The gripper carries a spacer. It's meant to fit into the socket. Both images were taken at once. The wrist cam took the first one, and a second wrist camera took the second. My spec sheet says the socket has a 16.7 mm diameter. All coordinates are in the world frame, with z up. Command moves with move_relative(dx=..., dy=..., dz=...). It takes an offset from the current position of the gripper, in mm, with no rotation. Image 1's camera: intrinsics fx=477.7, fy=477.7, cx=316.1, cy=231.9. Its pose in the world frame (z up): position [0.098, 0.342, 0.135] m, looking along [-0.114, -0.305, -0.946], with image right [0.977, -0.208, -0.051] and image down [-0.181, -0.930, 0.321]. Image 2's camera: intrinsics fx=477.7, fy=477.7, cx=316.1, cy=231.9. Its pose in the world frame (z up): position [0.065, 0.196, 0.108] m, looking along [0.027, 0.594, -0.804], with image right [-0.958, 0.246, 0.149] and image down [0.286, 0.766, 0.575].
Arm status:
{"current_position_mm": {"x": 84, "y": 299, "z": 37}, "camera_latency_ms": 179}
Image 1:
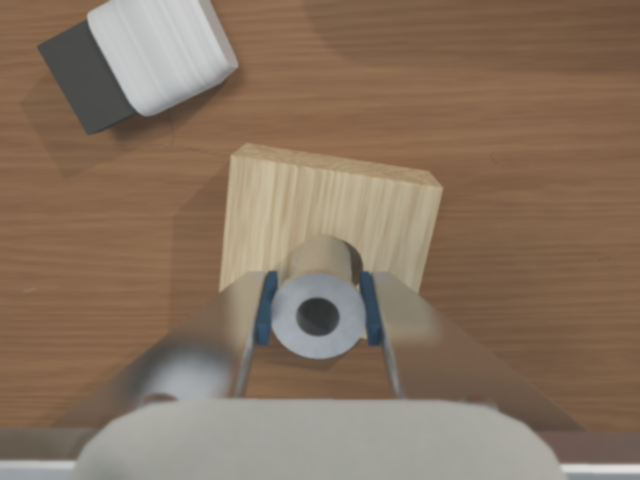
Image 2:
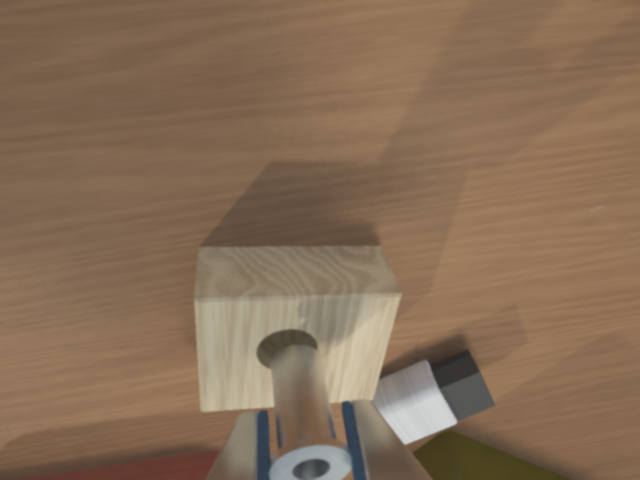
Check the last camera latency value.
179 ms

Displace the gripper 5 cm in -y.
move_relative(dx=0, dy=-50, dz=0)

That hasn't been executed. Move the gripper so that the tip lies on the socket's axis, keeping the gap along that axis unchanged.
move_relative(dx=1, dy=-3, dz=0)
